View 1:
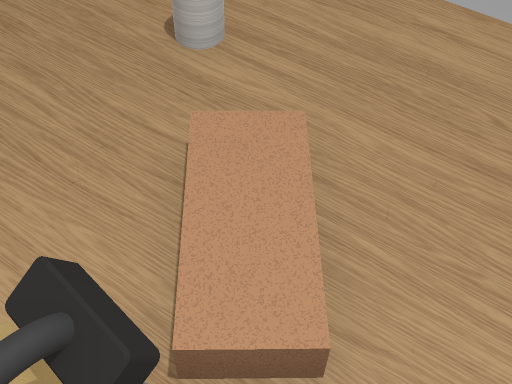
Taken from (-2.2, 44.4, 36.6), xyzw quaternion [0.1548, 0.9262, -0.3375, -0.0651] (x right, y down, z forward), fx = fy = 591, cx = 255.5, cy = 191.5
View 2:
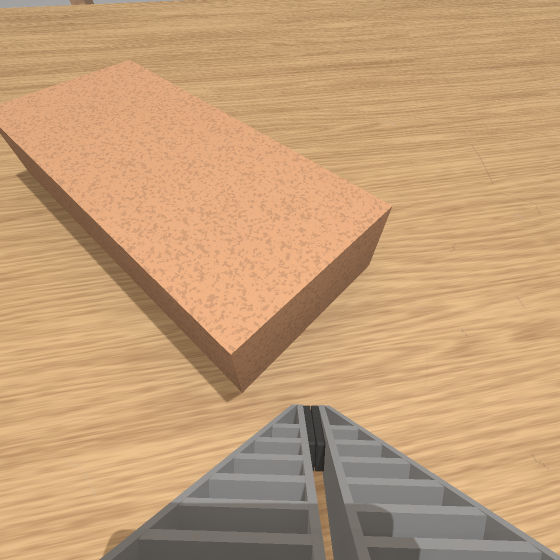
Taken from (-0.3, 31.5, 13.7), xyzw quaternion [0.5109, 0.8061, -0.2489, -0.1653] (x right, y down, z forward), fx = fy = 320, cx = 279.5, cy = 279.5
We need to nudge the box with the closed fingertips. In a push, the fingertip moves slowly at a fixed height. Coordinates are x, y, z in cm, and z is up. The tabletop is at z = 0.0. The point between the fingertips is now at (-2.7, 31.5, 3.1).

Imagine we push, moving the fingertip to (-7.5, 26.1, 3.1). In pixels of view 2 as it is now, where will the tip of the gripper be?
(234, 251)

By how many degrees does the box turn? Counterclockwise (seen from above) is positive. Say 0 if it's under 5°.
0

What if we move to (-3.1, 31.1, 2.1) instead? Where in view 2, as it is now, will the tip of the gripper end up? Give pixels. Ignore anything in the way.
(301, 407)

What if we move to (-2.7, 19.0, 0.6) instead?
(55, 306)

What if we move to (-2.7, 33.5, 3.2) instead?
(373, 447)

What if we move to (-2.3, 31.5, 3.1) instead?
(305, 429)

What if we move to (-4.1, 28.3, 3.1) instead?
(240, 339)
